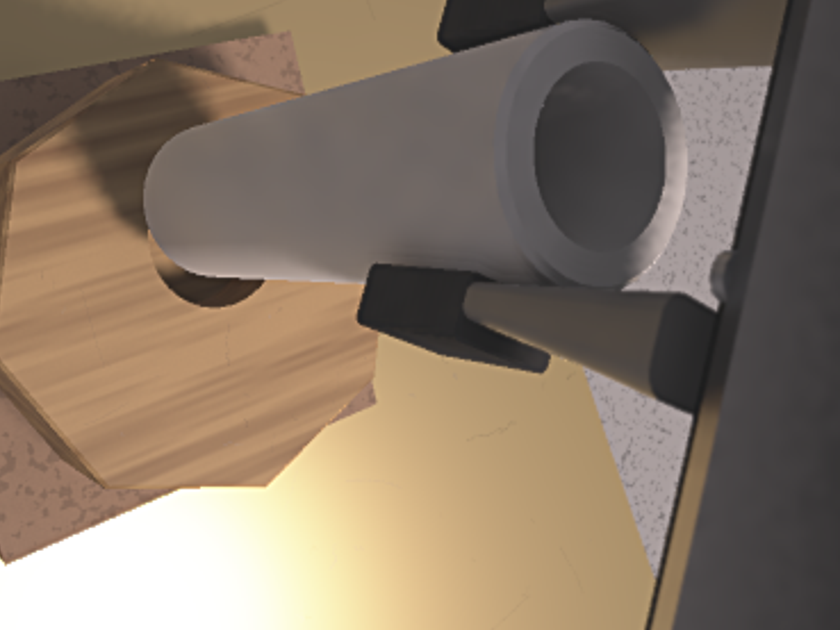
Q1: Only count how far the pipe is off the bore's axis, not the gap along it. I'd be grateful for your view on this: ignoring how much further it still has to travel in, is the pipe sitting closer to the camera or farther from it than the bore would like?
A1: closer
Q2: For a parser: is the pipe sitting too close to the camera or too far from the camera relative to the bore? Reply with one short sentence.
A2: It is too close to the camera.
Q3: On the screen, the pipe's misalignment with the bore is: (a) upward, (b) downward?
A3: (a) upward
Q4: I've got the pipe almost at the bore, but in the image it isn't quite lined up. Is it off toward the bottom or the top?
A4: top
